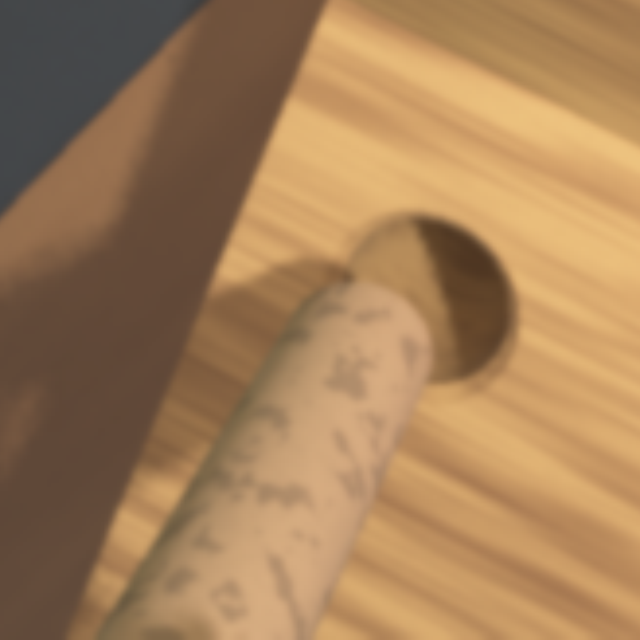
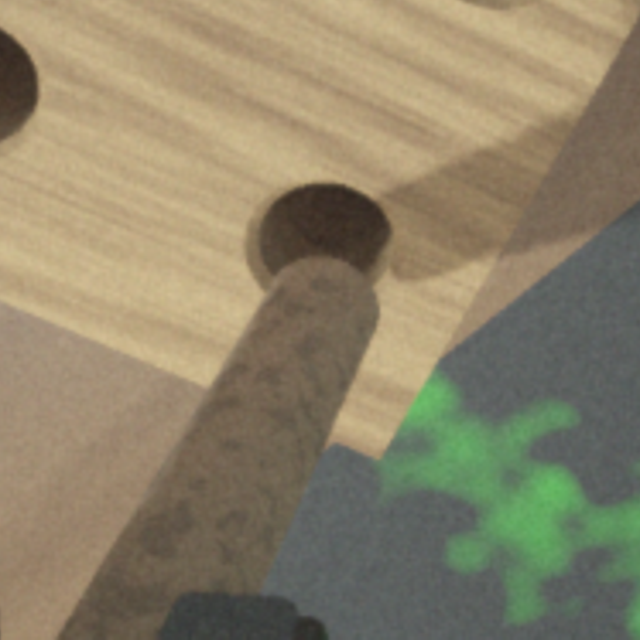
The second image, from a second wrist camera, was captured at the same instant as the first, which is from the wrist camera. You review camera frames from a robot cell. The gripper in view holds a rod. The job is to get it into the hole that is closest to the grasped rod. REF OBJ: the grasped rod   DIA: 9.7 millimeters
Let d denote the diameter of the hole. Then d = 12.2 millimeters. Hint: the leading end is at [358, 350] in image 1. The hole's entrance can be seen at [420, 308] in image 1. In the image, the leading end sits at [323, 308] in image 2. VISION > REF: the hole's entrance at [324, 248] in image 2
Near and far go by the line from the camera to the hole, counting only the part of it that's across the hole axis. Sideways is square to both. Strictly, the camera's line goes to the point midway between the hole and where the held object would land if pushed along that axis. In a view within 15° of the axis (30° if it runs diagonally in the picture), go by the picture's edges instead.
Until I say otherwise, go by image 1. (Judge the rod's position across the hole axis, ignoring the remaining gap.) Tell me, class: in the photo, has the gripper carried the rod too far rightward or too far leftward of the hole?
It has carried it too far leftward.

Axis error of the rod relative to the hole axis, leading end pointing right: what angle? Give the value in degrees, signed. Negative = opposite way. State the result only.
-7

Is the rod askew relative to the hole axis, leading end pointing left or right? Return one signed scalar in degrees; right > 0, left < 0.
-7

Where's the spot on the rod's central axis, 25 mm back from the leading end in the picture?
[222, 610]

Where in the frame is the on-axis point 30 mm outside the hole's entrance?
[219, 570]

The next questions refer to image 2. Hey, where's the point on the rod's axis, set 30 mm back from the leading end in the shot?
[191, 560]

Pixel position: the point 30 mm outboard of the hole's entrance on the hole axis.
[250, 484]

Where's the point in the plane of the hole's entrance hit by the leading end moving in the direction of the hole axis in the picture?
[338, 257]

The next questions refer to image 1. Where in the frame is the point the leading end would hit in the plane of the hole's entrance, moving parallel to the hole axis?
[402, 295]
